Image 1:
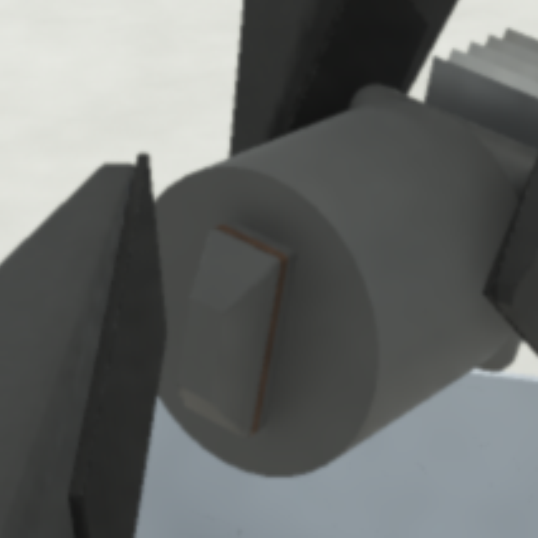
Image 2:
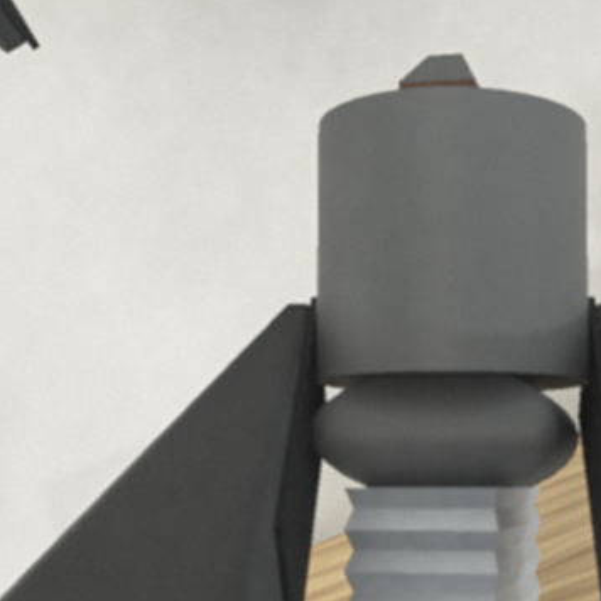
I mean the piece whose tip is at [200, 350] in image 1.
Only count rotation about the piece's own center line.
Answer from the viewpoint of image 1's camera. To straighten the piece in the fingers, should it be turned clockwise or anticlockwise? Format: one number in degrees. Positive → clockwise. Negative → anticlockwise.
-11

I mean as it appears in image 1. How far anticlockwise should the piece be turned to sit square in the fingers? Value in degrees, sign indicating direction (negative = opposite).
11
